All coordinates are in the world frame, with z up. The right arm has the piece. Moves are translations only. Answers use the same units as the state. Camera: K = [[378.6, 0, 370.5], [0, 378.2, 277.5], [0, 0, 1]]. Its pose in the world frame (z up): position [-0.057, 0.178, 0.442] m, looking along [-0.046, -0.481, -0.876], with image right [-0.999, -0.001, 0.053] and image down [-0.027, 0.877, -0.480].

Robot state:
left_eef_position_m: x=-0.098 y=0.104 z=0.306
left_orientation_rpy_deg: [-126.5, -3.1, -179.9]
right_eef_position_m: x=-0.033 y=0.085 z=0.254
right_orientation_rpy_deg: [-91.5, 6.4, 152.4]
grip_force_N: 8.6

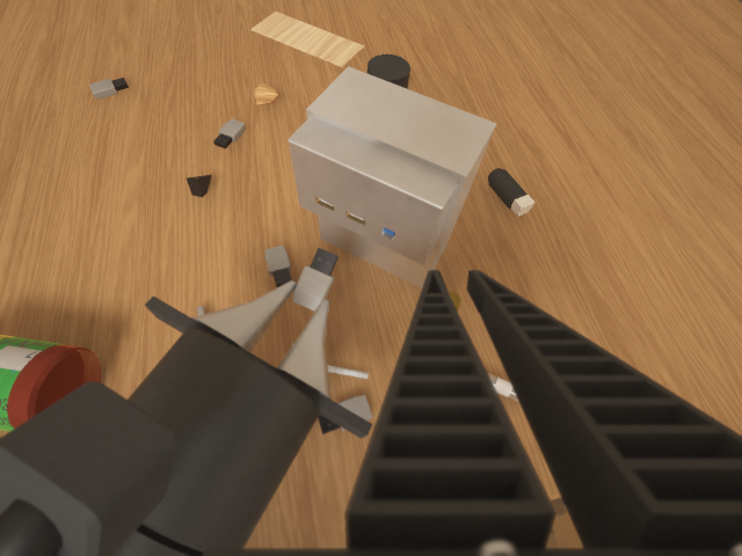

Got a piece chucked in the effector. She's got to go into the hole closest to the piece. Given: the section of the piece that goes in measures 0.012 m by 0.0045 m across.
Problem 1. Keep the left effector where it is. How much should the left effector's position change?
x=0.000 y=0.000 z=0.000
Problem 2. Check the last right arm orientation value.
[-91.5, 6.4, 152.4]
